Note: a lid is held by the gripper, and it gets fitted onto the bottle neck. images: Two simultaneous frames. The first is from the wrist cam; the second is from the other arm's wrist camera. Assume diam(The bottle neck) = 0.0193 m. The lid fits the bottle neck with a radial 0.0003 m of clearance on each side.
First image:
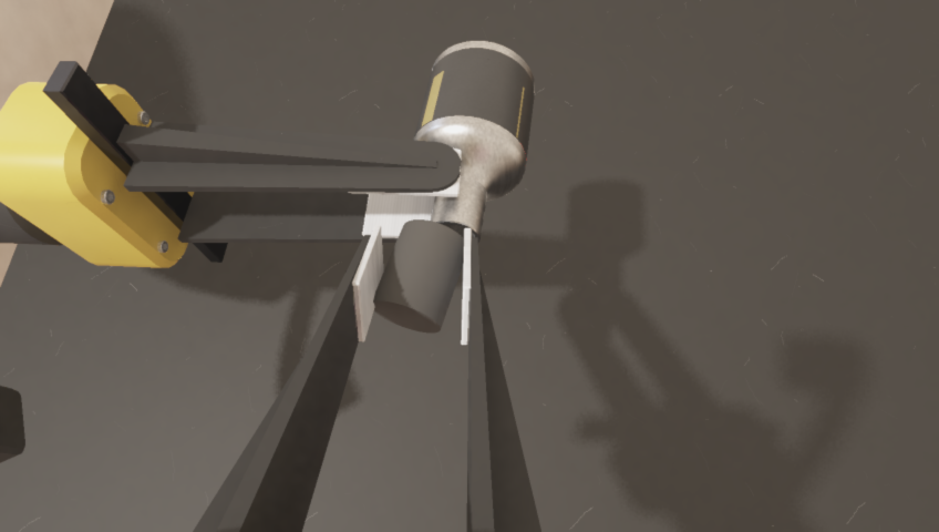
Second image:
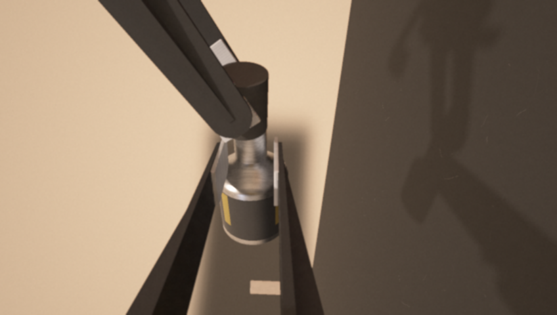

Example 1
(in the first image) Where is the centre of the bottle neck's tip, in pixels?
(453, 235)

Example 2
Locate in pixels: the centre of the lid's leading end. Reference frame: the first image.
(435, 238)

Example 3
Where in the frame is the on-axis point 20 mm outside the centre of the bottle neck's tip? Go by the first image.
(444, 285)

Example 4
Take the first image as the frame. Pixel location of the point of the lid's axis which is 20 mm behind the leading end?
(416, 288)

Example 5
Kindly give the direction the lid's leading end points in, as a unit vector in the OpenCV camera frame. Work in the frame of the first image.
[0.30, -0.87, 0.40]

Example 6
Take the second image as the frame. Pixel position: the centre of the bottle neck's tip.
(249, 126)

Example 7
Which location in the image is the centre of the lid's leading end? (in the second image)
(244, 126)

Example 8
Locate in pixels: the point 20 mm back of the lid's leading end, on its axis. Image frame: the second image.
(243, 93)

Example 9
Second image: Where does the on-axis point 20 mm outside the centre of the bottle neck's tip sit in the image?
(247, 92)

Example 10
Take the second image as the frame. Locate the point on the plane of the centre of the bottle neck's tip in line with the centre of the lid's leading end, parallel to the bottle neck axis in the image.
(245, 131)

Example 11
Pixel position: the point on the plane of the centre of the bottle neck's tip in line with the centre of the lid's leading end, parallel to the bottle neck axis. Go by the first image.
(437, 230)

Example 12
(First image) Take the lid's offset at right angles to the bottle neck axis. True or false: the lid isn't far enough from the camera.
True

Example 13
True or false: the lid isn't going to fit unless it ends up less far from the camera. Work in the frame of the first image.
False

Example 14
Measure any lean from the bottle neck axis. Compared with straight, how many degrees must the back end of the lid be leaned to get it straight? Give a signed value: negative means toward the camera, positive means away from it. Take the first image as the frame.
-3°

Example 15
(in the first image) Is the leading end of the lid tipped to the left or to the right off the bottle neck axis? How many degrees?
8° right

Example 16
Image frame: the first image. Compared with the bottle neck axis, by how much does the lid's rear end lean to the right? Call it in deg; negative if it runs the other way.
-8

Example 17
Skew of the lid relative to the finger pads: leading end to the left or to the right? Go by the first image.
Right
